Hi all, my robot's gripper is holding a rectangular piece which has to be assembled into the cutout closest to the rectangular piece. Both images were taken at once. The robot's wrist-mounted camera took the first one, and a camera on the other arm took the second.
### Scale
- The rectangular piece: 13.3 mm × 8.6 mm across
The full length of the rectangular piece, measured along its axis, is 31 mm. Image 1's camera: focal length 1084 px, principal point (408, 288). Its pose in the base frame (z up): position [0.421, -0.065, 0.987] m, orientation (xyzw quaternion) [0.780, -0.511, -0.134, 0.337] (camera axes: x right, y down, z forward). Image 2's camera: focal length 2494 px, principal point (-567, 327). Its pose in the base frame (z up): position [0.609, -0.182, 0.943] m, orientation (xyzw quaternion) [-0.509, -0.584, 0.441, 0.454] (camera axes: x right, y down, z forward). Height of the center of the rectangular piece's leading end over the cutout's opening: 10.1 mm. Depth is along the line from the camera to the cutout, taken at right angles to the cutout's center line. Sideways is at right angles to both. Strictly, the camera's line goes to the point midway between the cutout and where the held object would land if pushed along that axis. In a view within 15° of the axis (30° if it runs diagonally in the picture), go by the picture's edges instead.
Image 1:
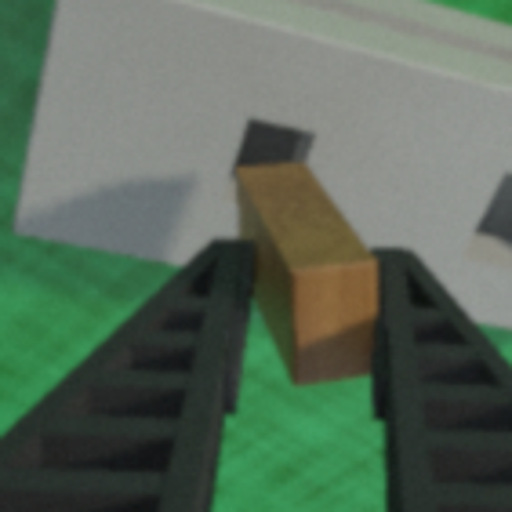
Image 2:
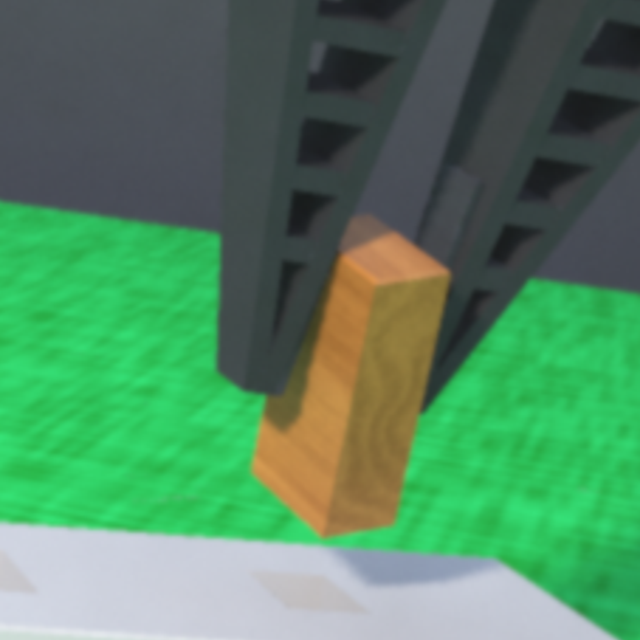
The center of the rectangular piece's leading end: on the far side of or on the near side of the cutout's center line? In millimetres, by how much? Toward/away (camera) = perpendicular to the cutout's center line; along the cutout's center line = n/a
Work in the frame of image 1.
0.0 mm
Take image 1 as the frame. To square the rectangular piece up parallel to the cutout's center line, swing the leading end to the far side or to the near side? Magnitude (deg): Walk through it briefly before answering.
Leading end at (271, 214)
30 mm back along its center line: (333, 323)
If it were straight, that would be at (283, 391)
The difference has a component of 53.5 px to the near side
At about 6.89 px/mm, that's 53.5 / 6.89 = 7.8 mm
Its rear end leans asin(7.8 / 30) = 15° that way, so its leading end points to the far side
So: 15° to the near side
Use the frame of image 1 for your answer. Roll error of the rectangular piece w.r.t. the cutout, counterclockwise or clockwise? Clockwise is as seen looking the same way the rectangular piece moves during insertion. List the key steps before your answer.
Across its leading end, its midline runs from (240, 217) to (302, 211)
Matched to the cutout, that would run from (241, 209) to (301, 219)
So it's rolled about 16° counterclockwise
So: Counterclockwise
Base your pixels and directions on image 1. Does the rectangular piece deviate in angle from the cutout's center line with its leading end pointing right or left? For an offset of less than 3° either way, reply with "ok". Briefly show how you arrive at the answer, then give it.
Leading end at (271, 214)
30 mm back along its center line: (333, 323)
If it were straight, that would be at (283, 391)
The difference has a component of 53.3 px right
At about 9.82 px/mm, that's 53.3 / 9.82 = 5.4 mm
Its rear end leans asin(5.4 / 30) = 10° that way, so its leading end points left
So: Left
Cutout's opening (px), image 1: (268, 167)
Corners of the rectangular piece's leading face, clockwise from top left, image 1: (238, 169), (301, 164), (303, 256), (242, 263)
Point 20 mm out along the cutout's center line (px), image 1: (274, 266)
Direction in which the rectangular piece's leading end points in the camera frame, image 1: [-0.31, -0.42, 0.85]
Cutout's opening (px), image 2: (306, 591)
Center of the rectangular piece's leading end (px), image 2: (320, 501)
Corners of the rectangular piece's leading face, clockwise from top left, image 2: (256, 476), (318, 465), (387, 526), (323, 538)
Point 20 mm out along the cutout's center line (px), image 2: (334, 411)
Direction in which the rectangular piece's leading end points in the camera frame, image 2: [0.00, 0.87, 0.49]
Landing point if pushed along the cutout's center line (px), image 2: (306, 591)
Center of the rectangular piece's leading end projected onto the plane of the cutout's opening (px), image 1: (268, 167)
